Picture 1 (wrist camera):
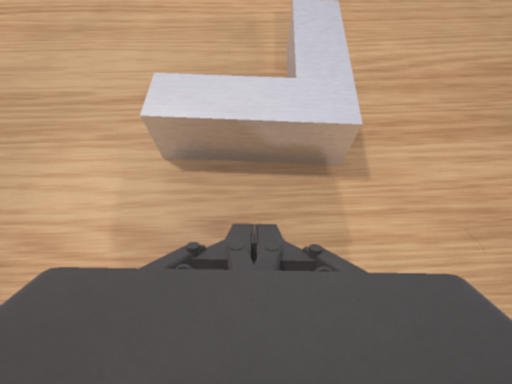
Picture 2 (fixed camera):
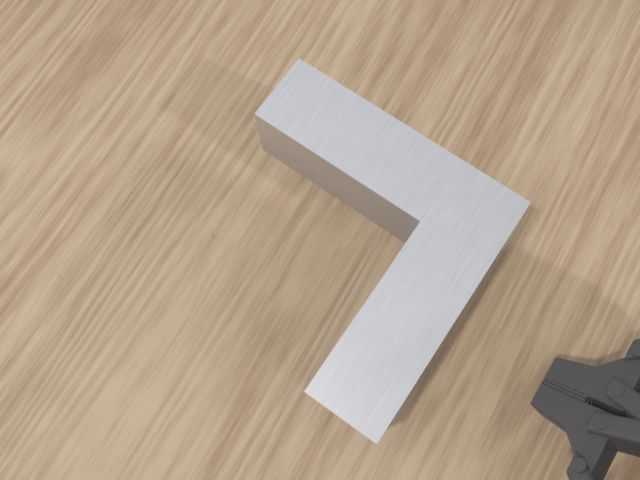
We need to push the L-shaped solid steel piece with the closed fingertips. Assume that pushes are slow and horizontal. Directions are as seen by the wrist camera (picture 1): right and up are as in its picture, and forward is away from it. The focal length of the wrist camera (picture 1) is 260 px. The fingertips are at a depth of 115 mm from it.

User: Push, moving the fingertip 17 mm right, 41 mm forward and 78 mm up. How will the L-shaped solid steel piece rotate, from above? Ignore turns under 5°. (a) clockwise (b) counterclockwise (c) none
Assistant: c

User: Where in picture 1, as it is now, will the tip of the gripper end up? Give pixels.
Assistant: (282, 94)

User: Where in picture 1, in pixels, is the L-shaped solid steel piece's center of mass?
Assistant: (280, 93)

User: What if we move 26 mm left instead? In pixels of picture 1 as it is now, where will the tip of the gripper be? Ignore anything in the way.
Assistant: (195, 235)

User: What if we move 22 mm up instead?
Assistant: (254, 186)

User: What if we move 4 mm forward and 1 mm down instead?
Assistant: (254, 236)
